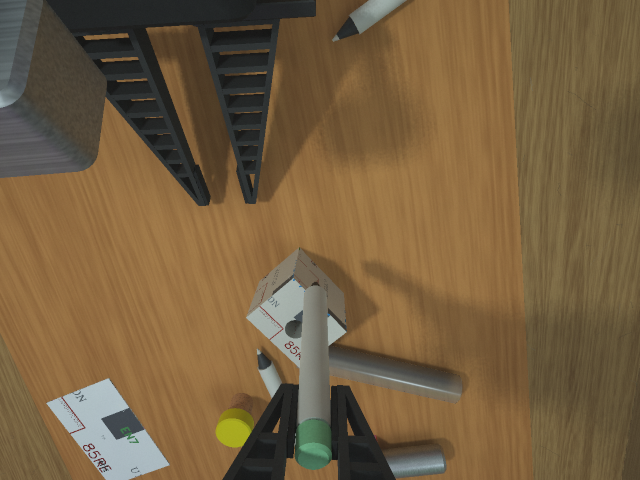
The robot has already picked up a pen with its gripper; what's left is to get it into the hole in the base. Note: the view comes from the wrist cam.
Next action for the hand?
Swing the pen's rear end 5° towards the camera, pivoting on its leading end. Move the pen 7.8 mm left and 33.2 mm away from the camera. Then slide it straight in.

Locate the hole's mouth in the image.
(295, 329)

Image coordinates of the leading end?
(315, 281)

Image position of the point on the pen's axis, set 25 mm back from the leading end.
(315, 308)

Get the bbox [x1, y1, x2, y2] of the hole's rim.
[284, 320, 305, 338]

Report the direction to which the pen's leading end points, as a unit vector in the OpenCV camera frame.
[0.00, -0.41, 0.91]

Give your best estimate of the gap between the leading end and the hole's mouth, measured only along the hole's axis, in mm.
7.3

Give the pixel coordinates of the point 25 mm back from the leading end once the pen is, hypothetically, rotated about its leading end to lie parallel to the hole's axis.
(313, 304)

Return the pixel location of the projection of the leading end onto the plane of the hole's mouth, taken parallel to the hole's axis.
(315, 275)
